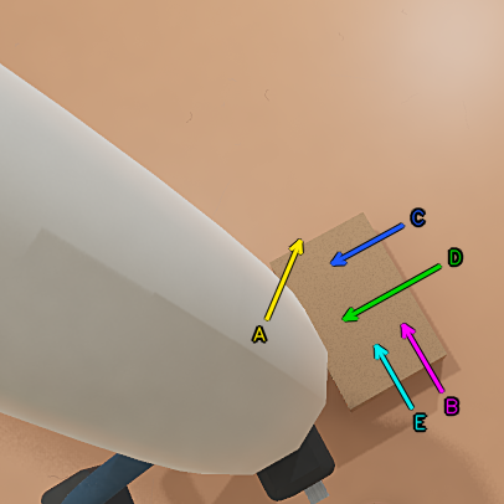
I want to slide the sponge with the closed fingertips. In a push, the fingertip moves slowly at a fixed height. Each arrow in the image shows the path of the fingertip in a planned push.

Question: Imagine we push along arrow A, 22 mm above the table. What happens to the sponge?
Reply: It slides, and turns clockwise by about 20° (seen from above).
